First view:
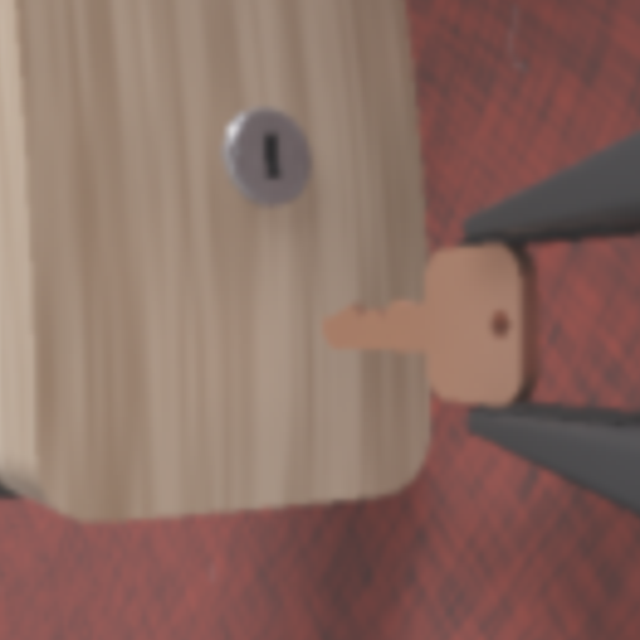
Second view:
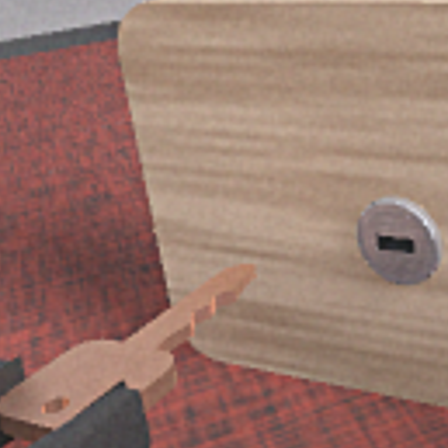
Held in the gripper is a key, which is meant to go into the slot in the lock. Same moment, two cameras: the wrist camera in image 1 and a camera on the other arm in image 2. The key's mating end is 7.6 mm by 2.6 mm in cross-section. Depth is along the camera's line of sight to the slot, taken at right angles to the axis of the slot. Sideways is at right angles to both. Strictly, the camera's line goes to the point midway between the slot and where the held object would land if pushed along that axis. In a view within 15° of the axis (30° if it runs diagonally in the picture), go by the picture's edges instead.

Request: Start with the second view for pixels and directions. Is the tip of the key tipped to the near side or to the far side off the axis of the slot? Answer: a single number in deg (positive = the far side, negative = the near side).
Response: 0
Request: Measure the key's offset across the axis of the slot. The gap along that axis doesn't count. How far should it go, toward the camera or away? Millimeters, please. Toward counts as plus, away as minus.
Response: +26.7 mm
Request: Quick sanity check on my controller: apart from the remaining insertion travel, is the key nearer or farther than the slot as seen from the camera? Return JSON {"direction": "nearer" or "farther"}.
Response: {"direction": "farther"}
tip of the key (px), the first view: (327, 325)
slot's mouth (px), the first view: (271, 155)
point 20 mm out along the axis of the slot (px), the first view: (333, 138)
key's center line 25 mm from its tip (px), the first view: (415, 324)
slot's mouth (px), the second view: (395, 244)
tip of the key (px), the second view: (250, 270)
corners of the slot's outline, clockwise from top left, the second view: (375, 234), (413, 239), (415, 254), (377, 249)
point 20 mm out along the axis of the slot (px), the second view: (336, 297)
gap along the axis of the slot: 6.4 mm
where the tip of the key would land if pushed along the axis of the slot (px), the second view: (270, 255)
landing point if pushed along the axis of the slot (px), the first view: (308, 325)
